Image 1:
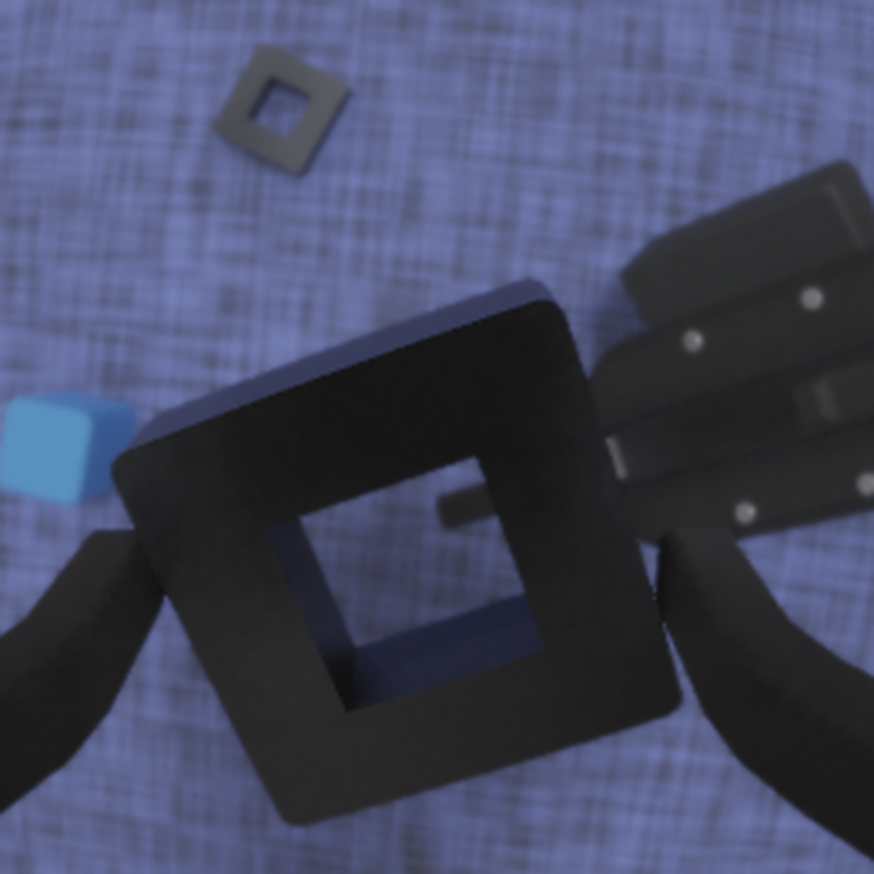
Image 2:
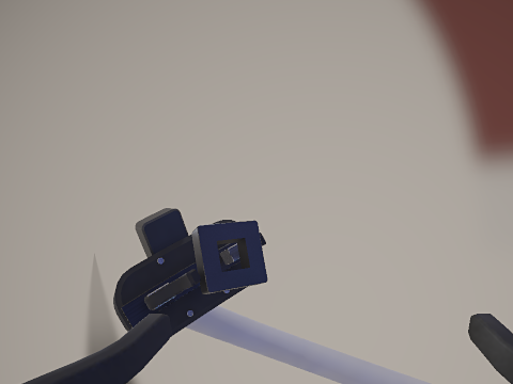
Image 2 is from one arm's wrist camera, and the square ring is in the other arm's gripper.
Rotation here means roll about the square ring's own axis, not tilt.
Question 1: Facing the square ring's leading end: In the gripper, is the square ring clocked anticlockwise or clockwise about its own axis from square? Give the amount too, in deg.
20° clockwise

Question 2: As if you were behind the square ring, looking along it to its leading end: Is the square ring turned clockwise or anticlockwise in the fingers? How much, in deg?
20° anticlockwise

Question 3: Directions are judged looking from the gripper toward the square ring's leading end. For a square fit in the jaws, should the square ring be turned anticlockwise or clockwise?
clockwise

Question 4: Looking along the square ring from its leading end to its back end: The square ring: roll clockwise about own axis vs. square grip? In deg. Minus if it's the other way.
20
